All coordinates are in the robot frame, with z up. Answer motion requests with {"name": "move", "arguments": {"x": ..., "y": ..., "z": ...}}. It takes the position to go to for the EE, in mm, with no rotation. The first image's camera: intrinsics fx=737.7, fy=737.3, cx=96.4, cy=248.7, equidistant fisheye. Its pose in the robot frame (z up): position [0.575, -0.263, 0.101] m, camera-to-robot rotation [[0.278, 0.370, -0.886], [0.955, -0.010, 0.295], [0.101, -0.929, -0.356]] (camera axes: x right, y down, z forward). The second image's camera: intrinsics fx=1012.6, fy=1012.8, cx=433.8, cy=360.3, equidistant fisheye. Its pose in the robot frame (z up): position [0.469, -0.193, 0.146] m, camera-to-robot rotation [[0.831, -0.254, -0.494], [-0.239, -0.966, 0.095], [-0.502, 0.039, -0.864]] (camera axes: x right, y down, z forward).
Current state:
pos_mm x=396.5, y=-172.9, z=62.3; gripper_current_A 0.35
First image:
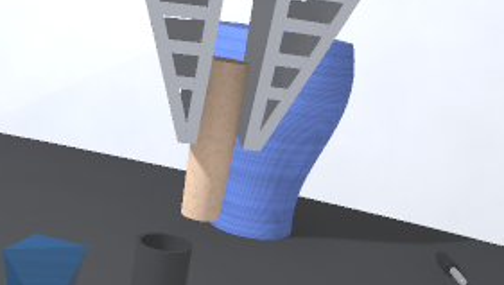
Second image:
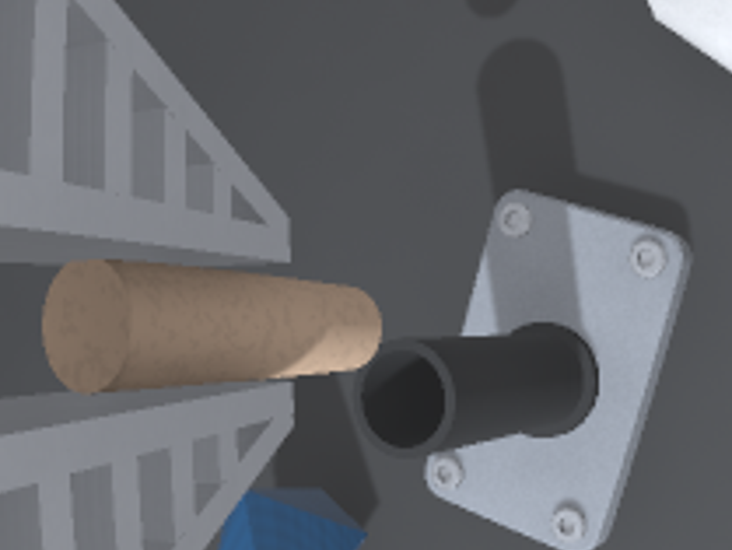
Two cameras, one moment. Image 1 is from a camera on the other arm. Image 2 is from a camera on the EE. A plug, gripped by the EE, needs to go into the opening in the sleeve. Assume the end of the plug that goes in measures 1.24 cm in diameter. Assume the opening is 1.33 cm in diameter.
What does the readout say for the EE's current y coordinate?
-172.9
